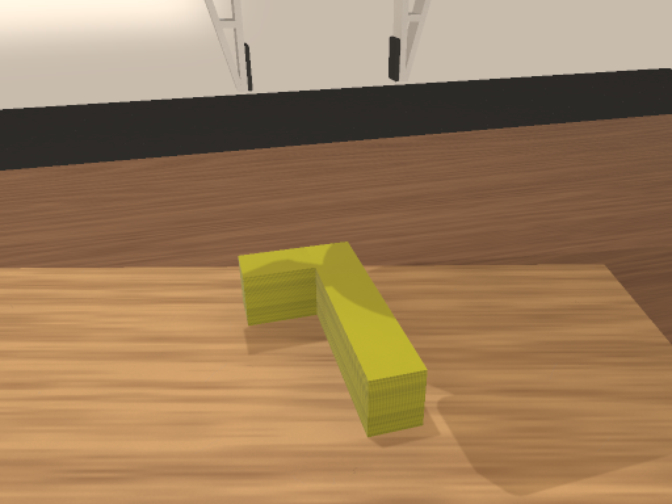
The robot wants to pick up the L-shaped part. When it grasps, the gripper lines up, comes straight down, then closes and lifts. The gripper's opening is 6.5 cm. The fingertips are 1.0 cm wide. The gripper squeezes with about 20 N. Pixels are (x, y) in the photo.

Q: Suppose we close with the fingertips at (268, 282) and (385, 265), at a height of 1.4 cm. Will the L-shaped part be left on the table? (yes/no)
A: yes
